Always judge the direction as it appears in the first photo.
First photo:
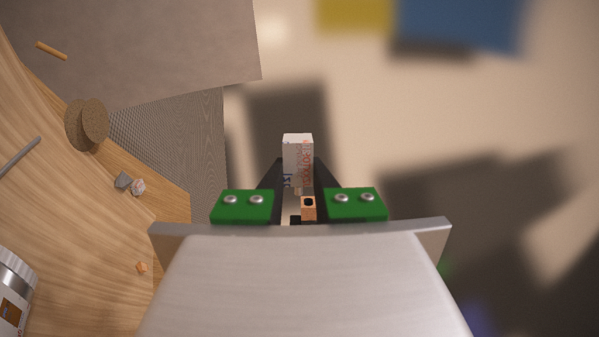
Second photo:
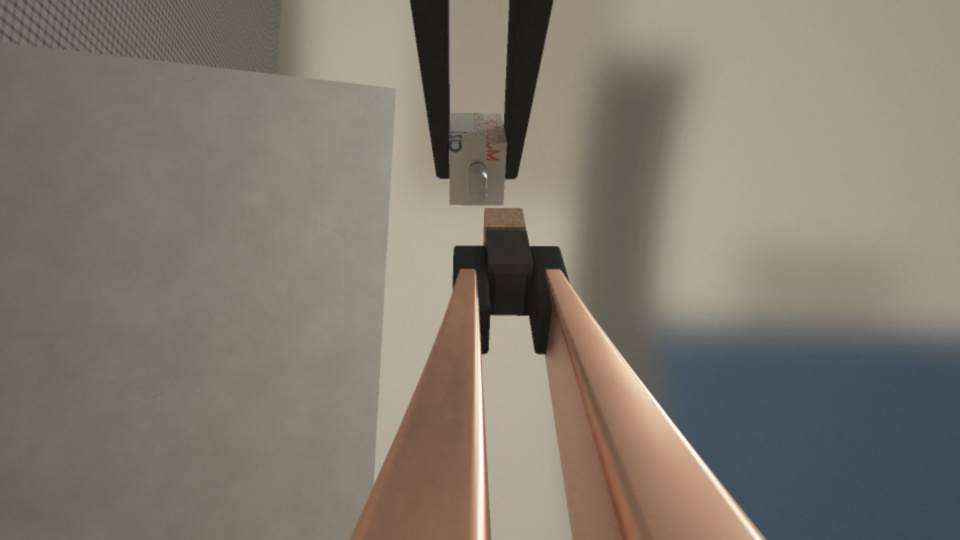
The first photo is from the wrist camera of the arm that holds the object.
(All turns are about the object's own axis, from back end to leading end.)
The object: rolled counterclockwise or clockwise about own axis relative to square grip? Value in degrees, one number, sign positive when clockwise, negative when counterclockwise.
0
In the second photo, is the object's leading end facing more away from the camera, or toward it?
toward
